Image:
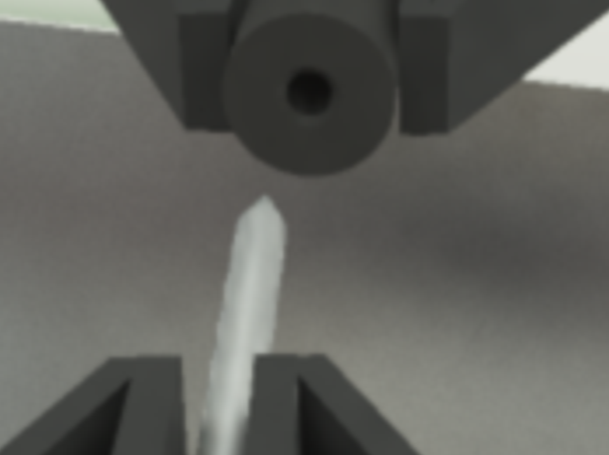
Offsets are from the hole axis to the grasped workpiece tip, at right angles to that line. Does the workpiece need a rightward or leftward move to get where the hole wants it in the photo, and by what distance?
Rightward, 1.3 mm

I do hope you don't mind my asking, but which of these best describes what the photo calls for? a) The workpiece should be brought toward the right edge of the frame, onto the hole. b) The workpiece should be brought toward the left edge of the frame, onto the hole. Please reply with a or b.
a

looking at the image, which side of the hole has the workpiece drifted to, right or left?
left

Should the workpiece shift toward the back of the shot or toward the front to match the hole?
Toward the front

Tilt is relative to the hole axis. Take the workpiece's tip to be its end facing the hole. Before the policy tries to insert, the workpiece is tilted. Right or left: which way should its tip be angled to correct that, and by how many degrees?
Right, 3 degrees
